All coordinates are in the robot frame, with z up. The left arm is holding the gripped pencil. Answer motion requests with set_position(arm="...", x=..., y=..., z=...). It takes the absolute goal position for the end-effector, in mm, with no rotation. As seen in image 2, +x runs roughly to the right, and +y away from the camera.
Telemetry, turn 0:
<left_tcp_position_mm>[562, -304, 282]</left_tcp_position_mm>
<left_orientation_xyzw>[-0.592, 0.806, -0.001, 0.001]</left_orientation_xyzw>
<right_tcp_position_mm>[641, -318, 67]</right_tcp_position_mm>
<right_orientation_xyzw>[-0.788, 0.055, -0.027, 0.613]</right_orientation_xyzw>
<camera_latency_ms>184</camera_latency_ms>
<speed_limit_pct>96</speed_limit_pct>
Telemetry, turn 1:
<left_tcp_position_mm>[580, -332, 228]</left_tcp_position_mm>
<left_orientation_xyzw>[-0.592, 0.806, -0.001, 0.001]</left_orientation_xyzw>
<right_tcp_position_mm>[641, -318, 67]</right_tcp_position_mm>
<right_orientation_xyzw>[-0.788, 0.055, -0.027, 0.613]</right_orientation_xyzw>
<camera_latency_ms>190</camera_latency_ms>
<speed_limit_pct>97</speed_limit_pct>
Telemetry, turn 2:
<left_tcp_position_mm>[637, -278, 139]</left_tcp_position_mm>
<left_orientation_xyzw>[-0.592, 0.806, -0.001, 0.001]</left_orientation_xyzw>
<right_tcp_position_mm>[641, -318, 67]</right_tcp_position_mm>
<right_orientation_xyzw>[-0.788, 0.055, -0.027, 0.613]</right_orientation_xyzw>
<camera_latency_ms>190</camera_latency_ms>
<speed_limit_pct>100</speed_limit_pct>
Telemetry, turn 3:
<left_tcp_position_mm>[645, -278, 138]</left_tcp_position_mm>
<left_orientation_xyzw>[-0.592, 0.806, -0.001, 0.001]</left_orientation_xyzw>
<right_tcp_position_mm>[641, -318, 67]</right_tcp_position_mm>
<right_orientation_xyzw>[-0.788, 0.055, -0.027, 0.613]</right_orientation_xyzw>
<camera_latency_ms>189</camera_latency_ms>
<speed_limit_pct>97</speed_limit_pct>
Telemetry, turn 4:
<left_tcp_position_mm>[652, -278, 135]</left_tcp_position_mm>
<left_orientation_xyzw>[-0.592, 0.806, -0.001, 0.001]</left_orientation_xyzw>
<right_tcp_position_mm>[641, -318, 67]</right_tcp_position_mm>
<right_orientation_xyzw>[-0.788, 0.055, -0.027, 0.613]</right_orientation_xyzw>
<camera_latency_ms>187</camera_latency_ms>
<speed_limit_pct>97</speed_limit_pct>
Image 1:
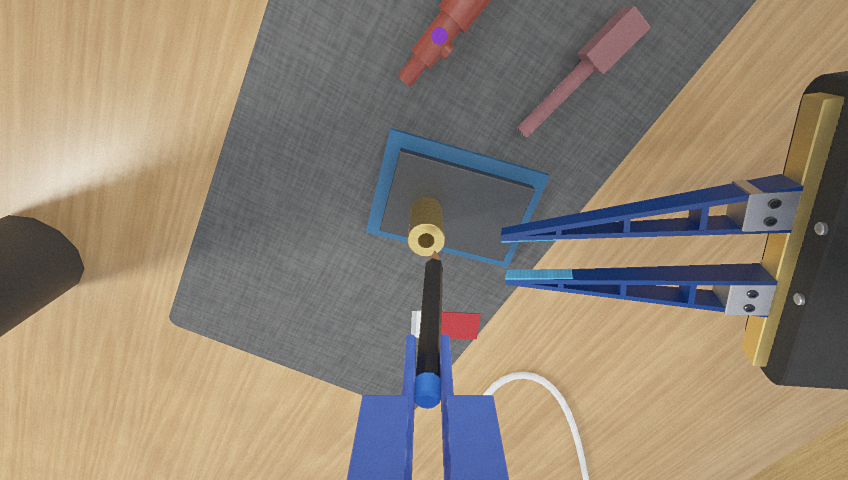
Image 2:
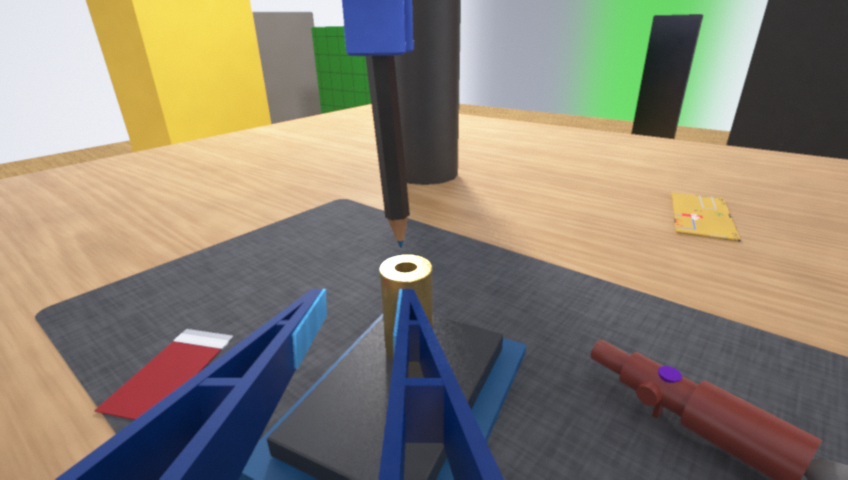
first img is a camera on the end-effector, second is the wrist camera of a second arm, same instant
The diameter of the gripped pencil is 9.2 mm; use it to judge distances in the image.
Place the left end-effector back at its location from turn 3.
set_position(arm="left", x=645, y=-278, z=138)

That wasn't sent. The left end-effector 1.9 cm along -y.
set_position(arm="left", x=652, y=-297, z=135)
